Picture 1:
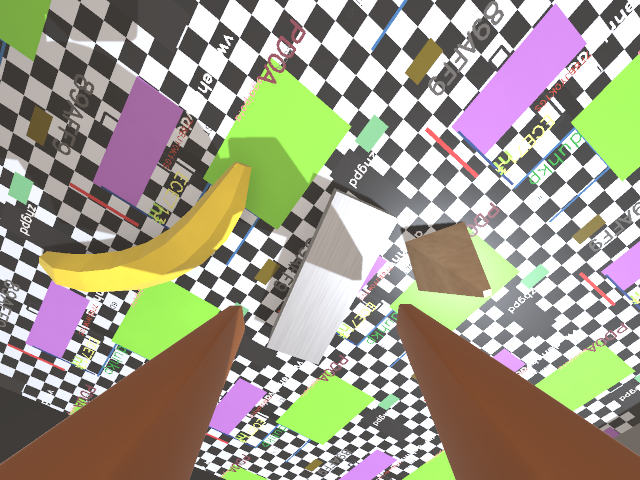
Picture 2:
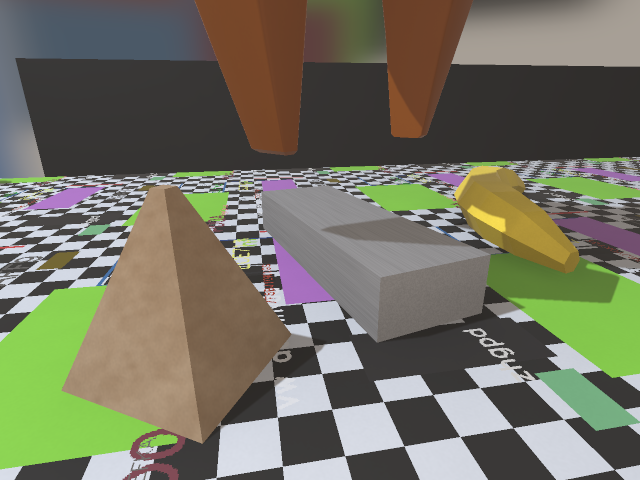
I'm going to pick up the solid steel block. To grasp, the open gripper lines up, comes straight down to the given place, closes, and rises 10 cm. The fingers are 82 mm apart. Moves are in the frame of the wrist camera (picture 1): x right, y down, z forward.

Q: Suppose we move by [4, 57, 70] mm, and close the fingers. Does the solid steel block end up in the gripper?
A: No.
